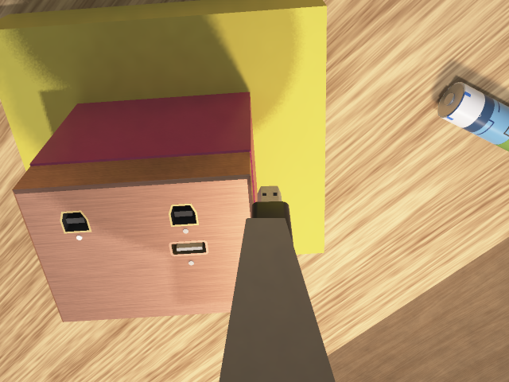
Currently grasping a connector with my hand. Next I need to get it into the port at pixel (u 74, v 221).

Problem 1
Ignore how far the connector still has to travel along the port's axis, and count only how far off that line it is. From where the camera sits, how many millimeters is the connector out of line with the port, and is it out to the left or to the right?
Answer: 62.5 mm, to the right
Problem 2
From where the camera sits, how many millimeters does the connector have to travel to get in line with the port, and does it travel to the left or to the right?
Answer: 62.5 mm, to the left
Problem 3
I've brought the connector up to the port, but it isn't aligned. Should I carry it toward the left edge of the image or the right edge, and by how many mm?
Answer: The left edge, 62.5 mm
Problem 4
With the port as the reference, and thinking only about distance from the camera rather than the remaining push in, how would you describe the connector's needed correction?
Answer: Further from the camera
